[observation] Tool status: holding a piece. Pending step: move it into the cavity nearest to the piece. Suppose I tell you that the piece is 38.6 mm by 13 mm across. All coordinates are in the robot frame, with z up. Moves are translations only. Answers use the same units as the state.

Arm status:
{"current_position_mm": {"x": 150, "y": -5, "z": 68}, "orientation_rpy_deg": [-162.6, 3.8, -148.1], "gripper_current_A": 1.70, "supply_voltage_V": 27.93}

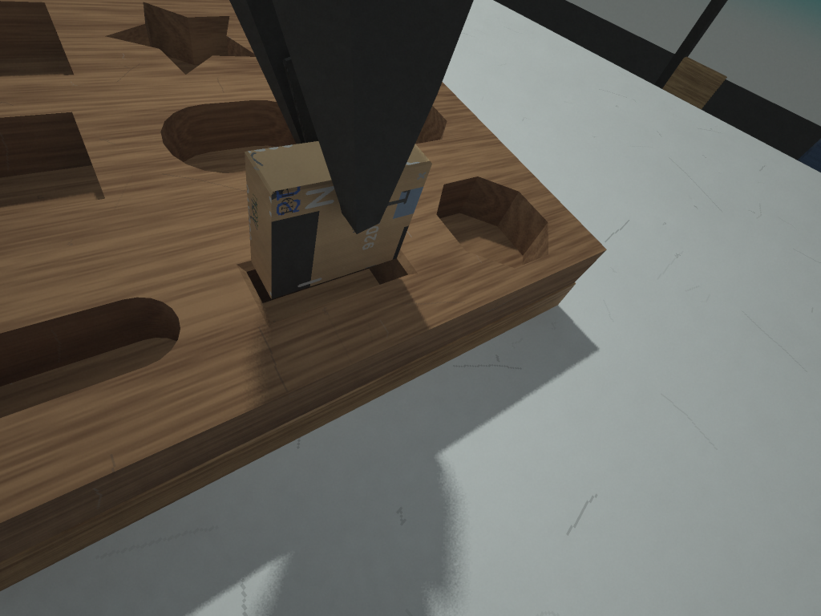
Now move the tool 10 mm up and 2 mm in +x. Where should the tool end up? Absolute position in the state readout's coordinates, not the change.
{"x": 152, "y": -5, "z": 78}
